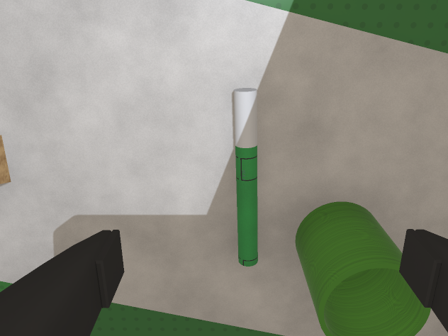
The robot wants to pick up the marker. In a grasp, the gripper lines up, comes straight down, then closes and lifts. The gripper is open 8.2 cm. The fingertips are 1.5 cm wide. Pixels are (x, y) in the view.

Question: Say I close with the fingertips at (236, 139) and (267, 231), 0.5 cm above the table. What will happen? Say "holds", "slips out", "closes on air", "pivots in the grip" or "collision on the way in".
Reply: collision on the way in
